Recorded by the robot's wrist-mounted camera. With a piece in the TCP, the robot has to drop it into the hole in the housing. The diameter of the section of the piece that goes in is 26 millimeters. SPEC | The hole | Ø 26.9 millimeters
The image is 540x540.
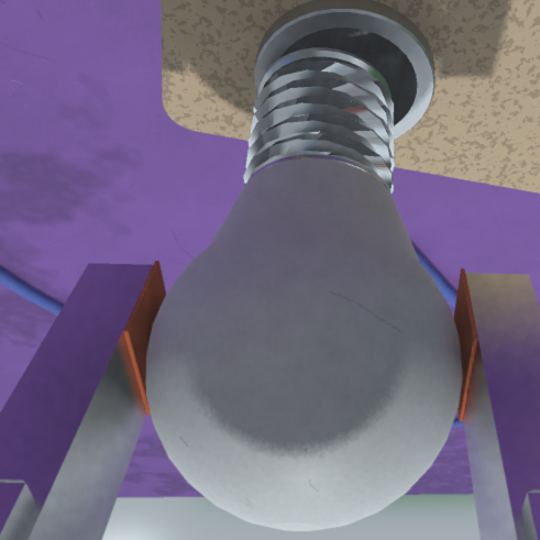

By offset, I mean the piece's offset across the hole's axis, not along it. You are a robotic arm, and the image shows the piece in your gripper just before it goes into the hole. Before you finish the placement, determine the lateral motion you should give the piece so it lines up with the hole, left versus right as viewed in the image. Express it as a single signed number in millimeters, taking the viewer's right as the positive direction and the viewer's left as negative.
+3.6 mm

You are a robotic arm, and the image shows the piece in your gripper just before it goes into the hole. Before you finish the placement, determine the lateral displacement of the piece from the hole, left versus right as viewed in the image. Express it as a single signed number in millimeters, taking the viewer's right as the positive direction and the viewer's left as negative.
-3.6 mm

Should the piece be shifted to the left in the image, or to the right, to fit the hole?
It should be shifted to the right.

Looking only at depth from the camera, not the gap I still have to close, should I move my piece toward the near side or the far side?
Toward the near side.

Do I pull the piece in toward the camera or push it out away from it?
Pull it in toward the camera, 1.9 mm.
